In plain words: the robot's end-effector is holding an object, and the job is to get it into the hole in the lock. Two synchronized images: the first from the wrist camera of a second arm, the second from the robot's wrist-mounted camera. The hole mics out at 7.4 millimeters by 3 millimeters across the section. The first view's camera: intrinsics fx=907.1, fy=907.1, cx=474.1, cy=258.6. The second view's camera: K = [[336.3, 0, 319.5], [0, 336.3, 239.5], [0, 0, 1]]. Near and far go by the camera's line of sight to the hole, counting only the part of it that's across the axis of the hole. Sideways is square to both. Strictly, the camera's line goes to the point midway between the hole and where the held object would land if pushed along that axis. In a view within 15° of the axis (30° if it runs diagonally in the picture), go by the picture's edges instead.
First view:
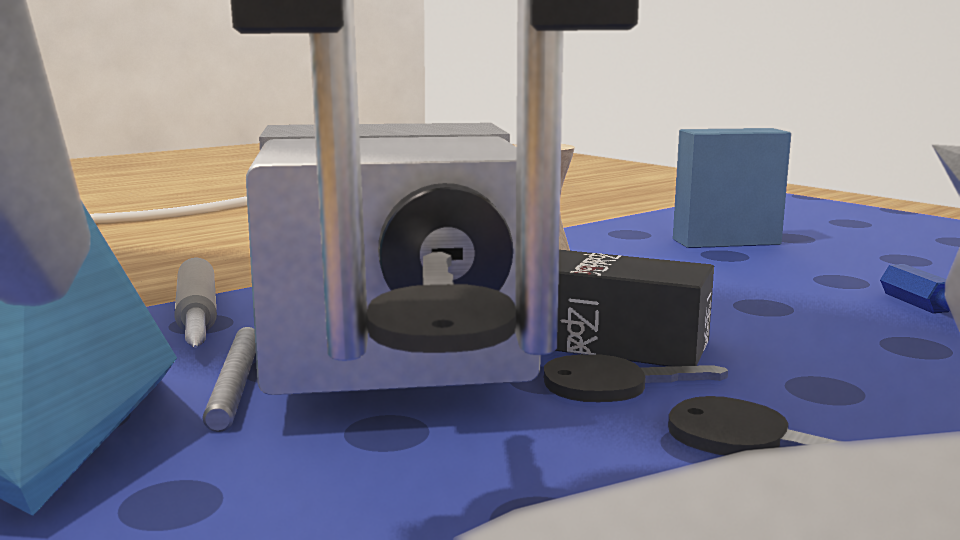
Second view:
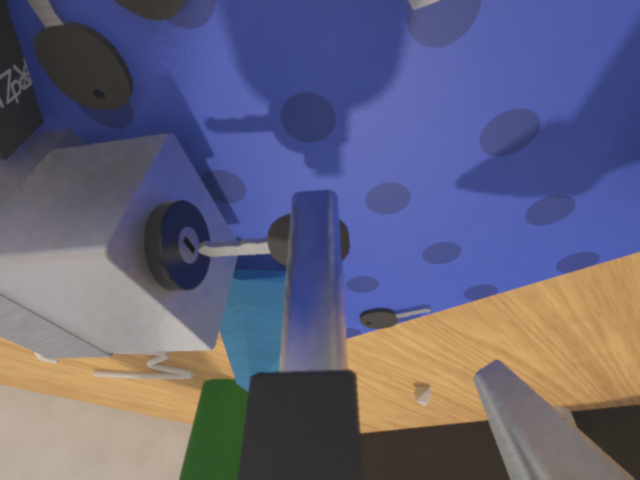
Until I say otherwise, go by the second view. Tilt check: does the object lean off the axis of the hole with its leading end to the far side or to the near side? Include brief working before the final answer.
If it were straight, the object would be seen about 61° from end-on
It's seen about 66° from end-on
Its back end leans 66 - 61 = 5° to the far side, so its leading end points to the near side
Answer: Near side
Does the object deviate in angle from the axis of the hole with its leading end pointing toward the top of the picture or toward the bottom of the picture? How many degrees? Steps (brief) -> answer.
Leading end at (199, 249)
50 mm back along its center line: (343, 240)
If it were straight, that would be at (342, 237)
The difference has a component of 3.5 px toward the bottom of the picture
At about 3.03 px/mm, that's 3.5 / 3.03 = 1.2 mm
Its back end leans asin(1.2 / 50) = 1° that way, so its leading end points toward the top of the picture
Answer: 1 degree up
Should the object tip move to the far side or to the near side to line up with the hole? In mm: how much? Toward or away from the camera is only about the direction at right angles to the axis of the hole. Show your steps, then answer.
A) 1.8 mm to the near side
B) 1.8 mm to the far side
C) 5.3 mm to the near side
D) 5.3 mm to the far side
The second view: leading end at (199, 249), hole at (189, 245)
The first view: leading end at (437, 257), hole at (447, 254)
Let g be the gap along the axis, d the offset away from the second view's camera, and s the offset downward in the second view
s ≈ 1.7 mm
In the second view it looks 3.2 mm out along the axis: 0.86 g + 0.51 d = 3.2
In the first view it looks -2.2 mm across the axis (right is positive): -0.97 d - 0.25 s = -2.2
Solving: g = 2.6 mm, d = 1.8 mm
Answer: A
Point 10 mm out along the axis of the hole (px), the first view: (452, 265)
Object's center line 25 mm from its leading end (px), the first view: (440, 292)
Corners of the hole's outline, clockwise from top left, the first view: (431, 248), (463, 247), (463, 259), (431, 260)
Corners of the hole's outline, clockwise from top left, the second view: (185, 234), (195, 248), (193, 254), (182, 241)
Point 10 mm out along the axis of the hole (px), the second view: (216, 242)
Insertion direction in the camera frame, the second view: [-0.98, 0.08, 0.17]
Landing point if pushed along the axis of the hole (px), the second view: (192, 249)
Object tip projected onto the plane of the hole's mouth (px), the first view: (436, 254)
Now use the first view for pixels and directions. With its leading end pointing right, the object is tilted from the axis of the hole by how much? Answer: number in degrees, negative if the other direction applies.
6
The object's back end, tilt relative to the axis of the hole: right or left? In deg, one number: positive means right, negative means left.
-6
